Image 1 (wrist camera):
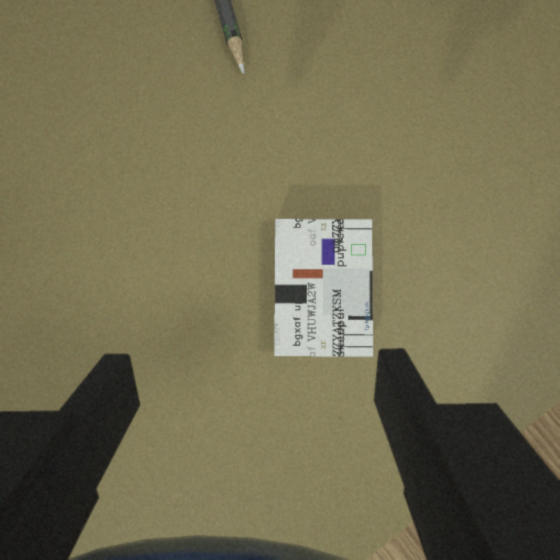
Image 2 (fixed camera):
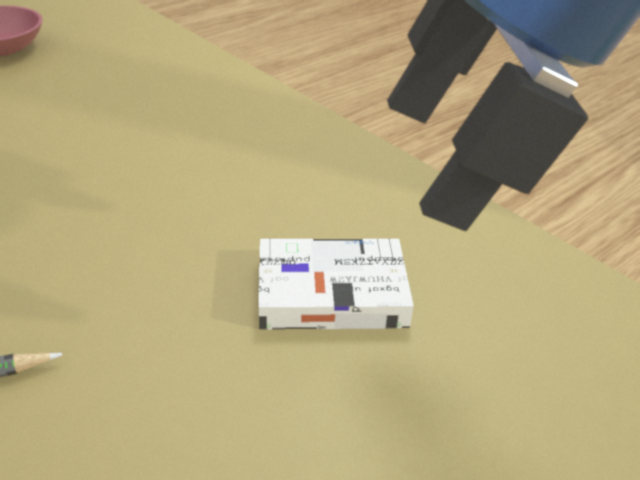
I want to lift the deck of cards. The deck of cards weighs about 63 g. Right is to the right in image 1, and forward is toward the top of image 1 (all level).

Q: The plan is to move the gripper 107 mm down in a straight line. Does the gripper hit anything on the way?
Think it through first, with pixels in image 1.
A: Path of the gripper's tip: (255, 377) to (268, 340)
Height above the table: 110 mm to 3 mm
After 90 mm, a finger hits the deck of cards at (349, 356).
Answer: Yes
